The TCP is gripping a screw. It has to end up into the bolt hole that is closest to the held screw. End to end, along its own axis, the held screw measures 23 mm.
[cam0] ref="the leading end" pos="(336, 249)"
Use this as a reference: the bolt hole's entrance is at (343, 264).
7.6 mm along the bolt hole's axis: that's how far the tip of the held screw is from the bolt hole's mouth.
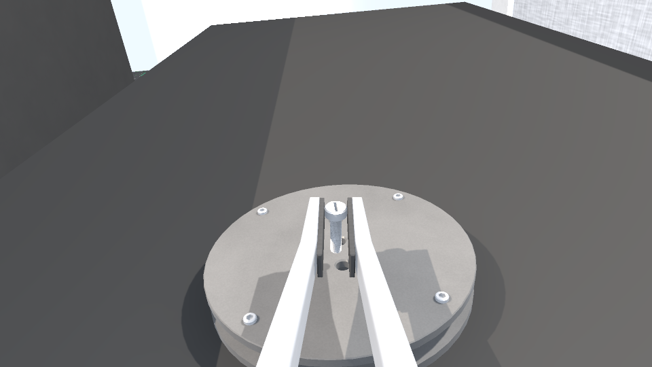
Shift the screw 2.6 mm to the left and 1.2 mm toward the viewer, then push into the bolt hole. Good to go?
Not yet. That move goes the wrong way. Swing the screw's top 4° to the left and 3° away from the viewer, pivoting on its leading end. Shift the screw 2.6 mm to the right and 1.2 mm toward the viewer. Then slide it straight in.
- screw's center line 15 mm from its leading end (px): (335, 222)
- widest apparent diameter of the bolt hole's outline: 14 px
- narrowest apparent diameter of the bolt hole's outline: 9 px
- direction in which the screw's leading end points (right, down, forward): [0.02, 0.85, 0.52]
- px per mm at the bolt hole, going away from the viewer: 1.4
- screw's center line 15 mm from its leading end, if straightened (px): (333, 221)
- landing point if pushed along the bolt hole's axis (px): (337, 263)
